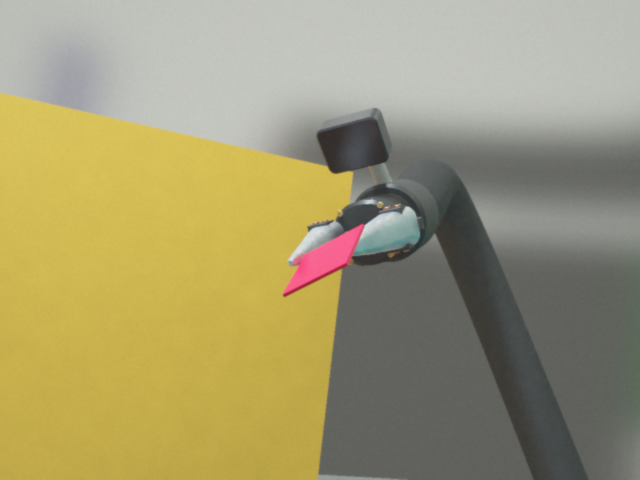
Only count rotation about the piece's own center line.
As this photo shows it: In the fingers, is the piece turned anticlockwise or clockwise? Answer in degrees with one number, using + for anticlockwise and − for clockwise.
15
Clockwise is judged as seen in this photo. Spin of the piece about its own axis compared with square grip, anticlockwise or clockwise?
Anticlockwise
